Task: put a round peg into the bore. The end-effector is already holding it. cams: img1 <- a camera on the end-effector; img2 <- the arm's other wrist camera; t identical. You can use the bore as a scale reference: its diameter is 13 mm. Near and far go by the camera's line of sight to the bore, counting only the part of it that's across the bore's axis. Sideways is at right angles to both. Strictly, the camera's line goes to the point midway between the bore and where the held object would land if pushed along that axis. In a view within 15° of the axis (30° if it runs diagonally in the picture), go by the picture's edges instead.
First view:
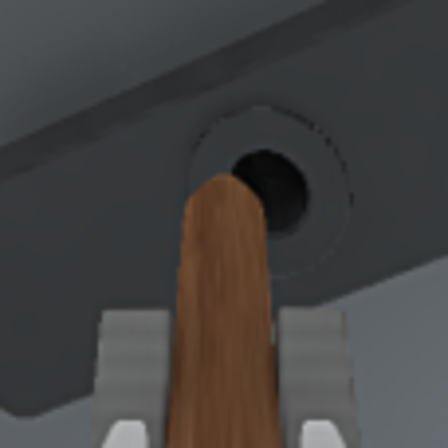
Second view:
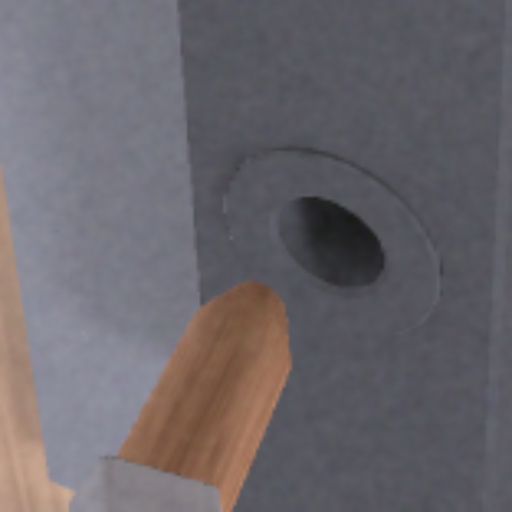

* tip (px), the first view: [224, 196]
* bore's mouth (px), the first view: [266, 193]
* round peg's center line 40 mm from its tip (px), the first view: [224, 376]
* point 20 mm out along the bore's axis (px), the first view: [243, 262]
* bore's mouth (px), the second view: [327, 247]
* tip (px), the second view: [258, 307]
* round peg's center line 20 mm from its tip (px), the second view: [197, 433]
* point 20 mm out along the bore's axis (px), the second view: [259, 383]
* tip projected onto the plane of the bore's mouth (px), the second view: [287, 253]
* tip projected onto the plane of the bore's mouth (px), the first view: [235, 170]
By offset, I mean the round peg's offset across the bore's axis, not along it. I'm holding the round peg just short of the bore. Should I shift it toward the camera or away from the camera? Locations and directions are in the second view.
I should shift it toward the camera.
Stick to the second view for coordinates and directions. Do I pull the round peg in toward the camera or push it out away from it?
Pull it in toward the camera, 5 mm.
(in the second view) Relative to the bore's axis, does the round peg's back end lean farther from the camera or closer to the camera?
closer
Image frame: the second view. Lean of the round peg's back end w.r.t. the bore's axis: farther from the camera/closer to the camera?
closer
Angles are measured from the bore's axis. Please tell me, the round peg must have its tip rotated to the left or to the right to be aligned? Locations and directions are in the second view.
To the right.
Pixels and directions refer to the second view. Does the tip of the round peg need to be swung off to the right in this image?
Yes.
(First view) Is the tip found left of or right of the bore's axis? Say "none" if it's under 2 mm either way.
left
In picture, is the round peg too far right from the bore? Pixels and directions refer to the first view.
No
